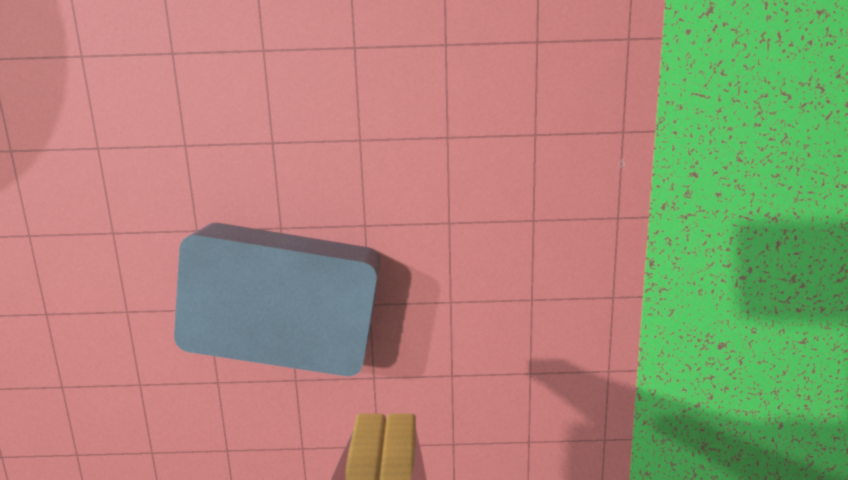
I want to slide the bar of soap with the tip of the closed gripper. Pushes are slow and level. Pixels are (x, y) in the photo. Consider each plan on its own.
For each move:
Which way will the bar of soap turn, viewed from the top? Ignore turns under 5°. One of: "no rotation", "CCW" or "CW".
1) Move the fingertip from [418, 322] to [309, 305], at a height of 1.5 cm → no rotation
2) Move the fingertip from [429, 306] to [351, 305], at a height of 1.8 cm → no rotation
